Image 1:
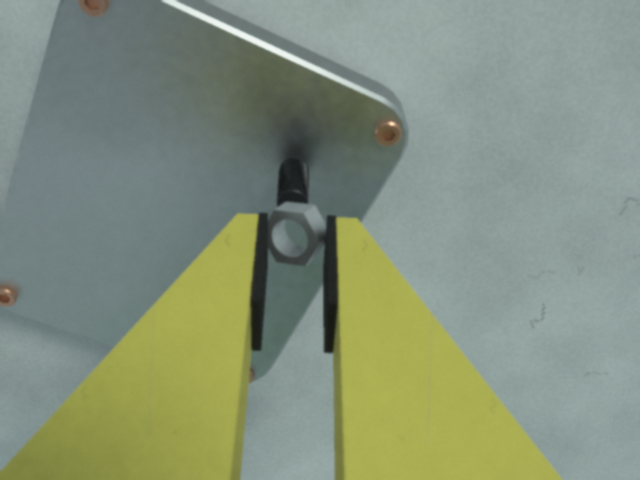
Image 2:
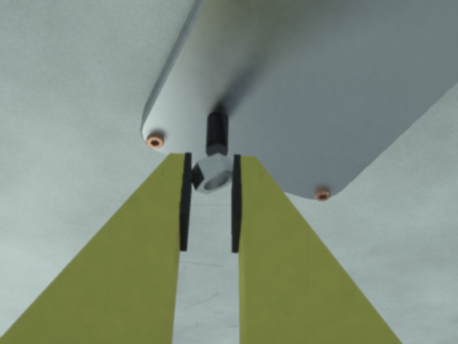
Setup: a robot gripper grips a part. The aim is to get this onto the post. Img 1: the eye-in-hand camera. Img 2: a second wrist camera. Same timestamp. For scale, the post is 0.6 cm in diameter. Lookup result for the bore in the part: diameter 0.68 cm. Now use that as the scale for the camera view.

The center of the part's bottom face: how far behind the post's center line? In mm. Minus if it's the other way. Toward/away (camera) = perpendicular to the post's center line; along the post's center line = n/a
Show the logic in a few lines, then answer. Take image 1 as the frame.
Image 1: leading end at [302, 228], post at [292, 204]
Image 2: leading end at [208, 165], post at [216, 152]
Let g be the gap along the axis, d the offset away from image 1's camera, and s the offset to the right in image 1
s ≈ 1.9 mm
In image 1 it looks 4.3 mm out along the axis: 0.53 g + 0.85 d - 0.01 s = 4.3
In image 2 it looks 3.3 mm out along the axis: 0.74 g - 0.67 d - 0.01 s = 3.3
Solving: g = 5.8 mm, d = 1.5 mm
So: 1.5
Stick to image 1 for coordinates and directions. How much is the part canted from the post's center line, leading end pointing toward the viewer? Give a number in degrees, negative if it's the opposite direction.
-13
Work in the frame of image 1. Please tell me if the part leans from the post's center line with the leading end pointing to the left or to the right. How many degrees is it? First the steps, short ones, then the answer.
Leading end at [302, 228]
10 mm back along its center line: [276, 248]
If it were straight, that would be at [301, 262]
The difference has a component of 24.9 px to the left
At about 6.08 px/mm, that's 24.9 / 6.08 = 4.1 mm
Its back end leans asin(4.1 / 10) = 24° that way, so its leading end points to the right
So: right, 24 degrees
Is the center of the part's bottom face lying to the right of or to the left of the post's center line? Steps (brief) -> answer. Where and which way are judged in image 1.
Leading end at [302, 228], post at [292, 204]
Gap along the axis ≈ 5.8 mm
Pushed straight on, it lands at [302, 211]
Its miss has a component of 10.5 px to the right
Scale that way ≈ 5.48 px/mm
Offset = 10.5 / 5.48 = 1.9 mm
So: right
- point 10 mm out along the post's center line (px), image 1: [290, 235]
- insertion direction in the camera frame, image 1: [-0.01, -0.57, 0.82]
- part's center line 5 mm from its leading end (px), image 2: [216, 182]
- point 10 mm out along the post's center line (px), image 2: [215, 182]
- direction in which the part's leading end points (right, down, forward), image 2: [-0.39, -0.82, 0.41]
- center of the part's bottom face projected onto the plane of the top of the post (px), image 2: [209, 148]
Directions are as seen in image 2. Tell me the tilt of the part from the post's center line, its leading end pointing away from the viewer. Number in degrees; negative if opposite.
-13
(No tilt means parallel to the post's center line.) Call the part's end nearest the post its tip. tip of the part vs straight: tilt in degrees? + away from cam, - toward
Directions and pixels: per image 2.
-13°
